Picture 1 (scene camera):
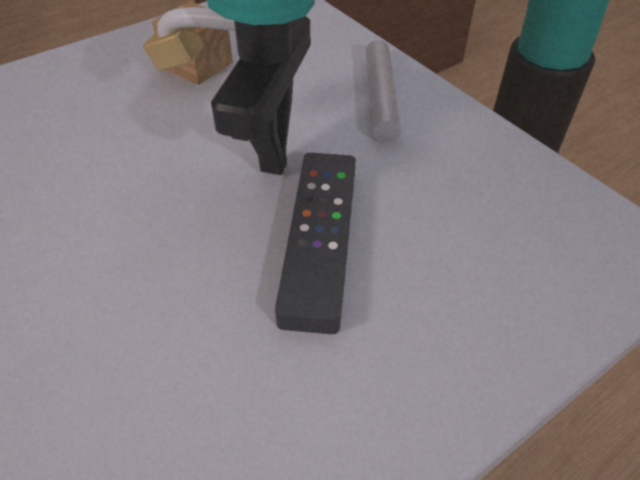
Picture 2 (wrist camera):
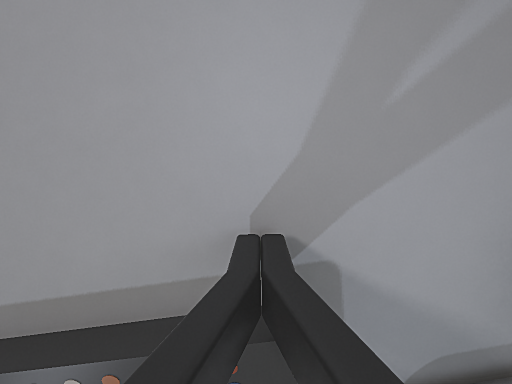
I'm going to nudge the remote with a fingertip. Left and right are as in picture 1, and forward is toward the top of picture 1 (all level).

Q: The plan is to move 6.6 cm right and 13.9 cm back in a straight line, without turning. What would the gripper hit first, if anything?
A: The remote
